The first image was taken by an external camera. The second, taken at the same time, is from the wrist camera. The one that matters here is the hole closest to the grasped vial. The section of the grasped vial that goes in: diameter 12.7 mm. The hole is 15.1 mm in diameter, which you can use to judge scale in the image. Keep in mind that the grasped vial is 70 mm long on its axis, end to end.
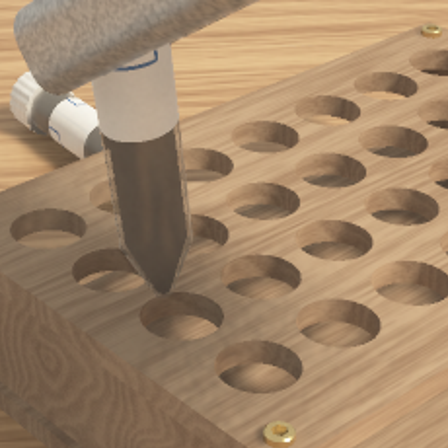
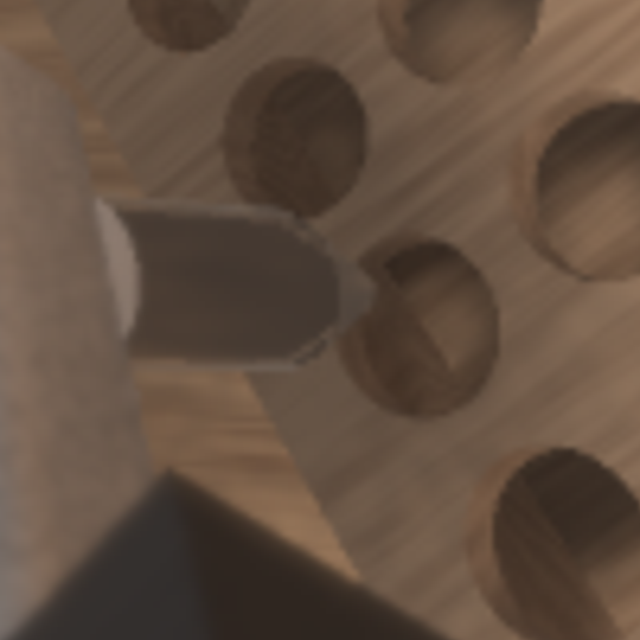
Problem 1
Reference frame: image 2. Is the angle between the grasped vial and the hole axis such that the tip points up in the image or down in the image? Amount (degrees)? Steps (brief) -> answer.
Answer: Tip at (359, 292)
20 mm back along its center line: (203, 286)
If it were straight, that would be at (229, 269)
The difference has a component of 21.2 px down in the image
At about 13.18 px/mm, that's 21.2 / 13.18 = 1.6 mm
Its back end leans asin(1.6 / 20) = 5° that way, so its tip points up in the image
Answer: 5 degrees up
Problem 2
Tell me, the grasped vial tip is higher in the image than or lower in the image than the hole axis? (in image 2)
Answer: Higher
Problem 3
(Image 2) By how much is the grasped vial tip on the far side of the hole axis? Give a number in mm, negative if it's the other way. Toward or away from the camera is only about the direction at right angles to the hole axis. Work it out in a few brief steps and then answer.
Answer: Image 2: tip at (359, 292), hole at (413, 325)
Image 1: tip at (163, 292), hole at (181, 315)
Let g be the gap along the axis, d the offset away from image 2's camera, and s the offset downward in image 2
s ≈ -1.9 mm
In image 2 it looks 4.5 mm out along the axis: 0.46 g + 0.89 d + 0.01 s = 4.5
In image 1 it looks 4.0 mm out along the axis: 0.82 g - 0.57 s = 4.0
Solving: g = 3.6 mm, d = 3.2 mm
Answer: 3.2
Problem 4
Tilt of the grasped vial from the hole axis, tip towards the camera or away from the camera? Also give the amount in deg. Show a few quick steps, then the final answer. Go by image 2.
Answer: If it were straight, the grasped vial would be seen about 29° from end-on
It's seen about 36° from end-on
Its back end leans 36 - 29 = 7° away from the camera, so its tip points towards the camera
Answer: 7 degrees towards
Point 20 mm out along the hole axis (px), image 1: (182, 217)
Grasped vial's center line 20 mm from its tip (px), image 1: (150, 197)
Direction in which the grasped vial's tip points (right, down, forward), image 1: [0.11, 0.69, 0.72]
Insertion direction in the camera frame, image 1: [0.00, 0.75, 0.67]
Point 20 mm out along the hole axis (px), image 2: (288, 304)
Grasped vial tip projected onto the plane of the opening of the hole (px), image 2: (380, 296)
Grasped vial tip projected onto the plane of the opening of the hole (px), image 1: (163, 309)
